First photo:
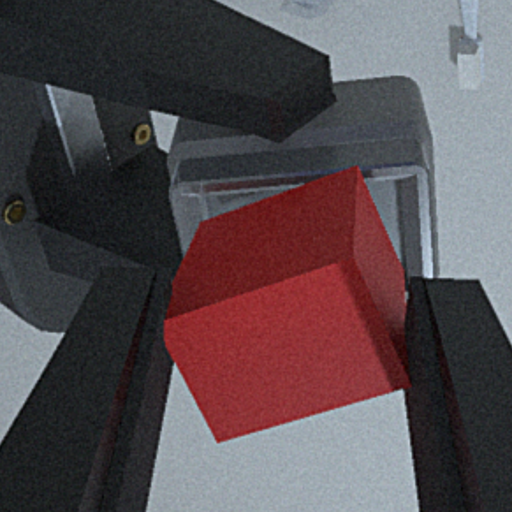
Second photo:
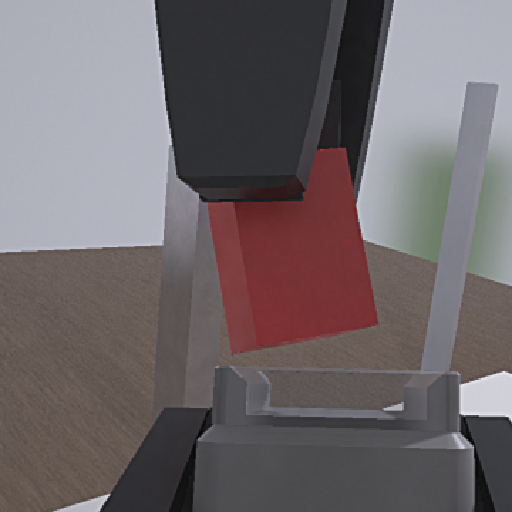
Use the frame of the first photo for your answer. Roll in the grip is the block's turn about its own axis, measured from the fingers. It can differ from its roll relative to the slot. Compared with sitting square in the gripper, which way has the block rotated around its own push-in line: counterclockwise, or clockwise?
It has rotated counterclockwise, by 25 degrees.
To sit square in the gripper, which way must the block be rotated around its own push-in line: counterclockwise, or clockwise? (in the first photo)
It must be rotated clockwise, by 25 degrees.
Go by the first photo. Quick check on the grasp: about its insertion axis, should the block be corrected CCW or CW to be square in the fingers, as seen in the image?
CW
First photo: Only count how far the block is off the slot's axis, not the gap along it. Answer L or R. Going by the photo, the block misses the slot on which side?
L
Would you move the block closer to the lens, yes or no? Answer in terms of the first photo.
No
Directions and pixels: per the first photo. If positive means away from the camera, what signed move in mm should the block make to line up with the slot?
+5.6 mm
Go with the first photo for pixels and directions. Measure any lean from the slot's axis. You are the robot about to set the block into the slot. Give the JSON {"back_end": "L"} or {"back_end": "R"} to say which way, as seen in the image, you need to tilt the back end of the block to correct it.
{"back_end": "R"}
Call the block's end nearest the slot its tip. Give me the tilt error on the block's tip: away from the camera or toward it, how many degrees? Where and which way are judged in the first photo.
Away from the camera, 12°
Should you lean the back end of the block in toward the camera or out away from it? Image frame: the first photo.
away
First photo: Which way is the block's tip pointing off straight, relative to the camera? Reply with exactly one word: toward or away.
away
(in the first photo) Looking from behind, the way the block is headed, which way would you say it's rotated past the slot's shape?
Counterclockwise.
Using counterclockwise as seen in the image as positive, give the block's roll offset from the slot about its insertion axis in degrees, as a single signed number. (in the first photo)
17
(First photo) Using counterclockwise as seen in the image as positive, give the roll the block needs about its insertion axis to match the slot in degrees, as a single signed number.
-17
